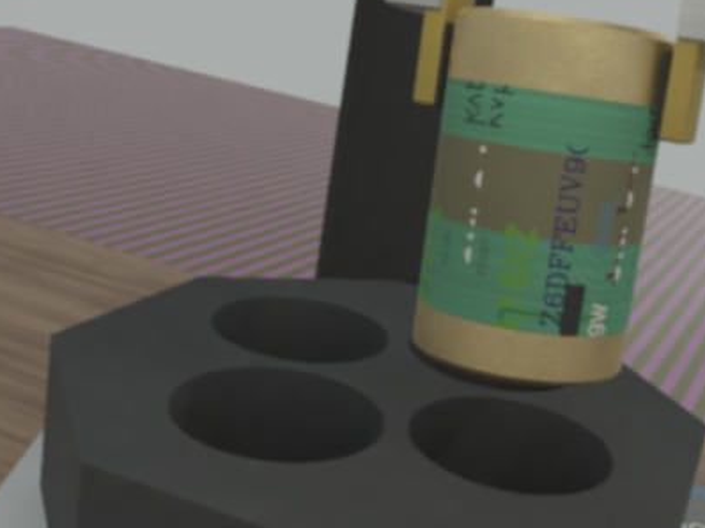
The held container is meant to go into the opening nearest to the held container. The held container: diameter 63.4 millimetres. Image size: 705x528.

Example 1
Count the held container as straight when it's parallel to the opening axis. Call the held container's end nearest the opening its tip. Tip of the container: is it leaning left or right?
Right.

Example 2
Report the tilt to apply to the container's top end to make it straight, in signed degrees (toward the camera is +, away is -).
+6.3°

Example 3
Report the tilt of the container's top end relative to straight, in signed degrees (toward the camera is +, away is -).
-6.3°

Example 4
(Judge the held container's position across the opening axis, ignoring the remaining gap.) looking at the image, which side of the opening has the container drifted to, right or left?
left

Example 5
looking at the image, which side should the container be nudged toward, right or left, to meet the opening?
right
